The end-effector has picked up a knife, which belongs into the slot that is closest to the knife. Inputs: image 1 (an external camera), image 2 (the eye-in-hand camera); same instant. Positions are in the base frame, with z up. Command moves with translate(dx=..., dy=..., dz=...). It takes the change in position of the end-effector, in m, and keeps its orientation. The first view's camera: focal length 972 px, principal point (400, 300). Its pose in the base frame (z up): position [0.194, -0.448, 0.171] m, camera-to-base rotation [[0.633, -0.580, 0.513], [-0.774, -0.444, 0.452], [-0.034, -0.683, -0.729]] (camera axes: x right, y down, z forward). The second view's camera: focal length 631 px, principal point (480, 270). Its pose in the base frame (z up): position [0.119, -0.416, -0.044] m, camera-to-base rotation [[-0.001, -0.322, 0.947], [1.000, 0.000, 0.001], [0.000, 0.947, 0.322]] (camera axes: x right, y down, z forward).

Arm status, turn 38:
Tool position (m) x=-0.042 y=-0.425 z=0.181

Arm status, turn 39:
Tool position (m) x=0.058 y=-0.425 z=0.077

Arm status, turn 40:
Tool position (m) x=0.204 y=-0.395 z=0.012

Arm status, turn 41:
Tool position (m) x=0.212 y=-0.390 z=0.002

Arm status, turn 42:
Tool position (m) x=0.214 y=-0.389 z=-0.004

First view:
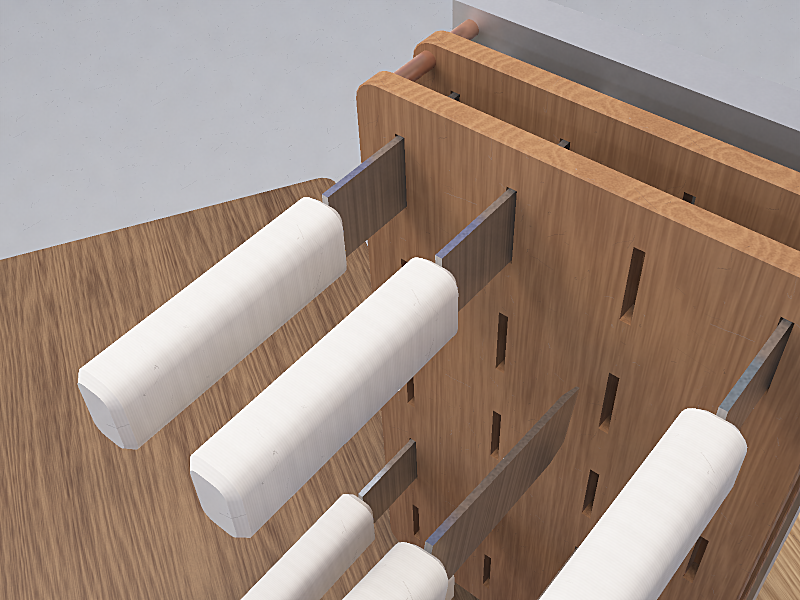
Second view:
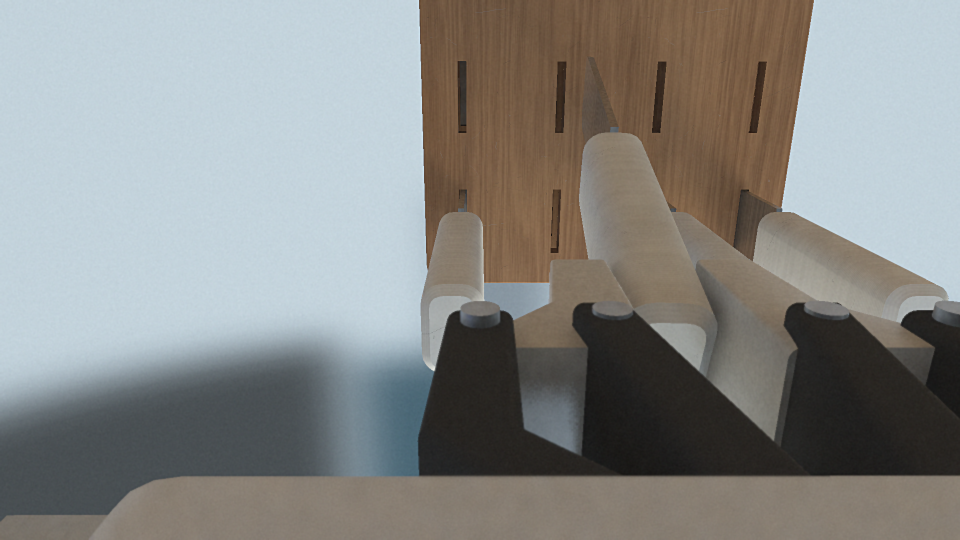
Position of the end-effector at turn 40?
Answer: x=0.204 y=-0.395 z=0.012
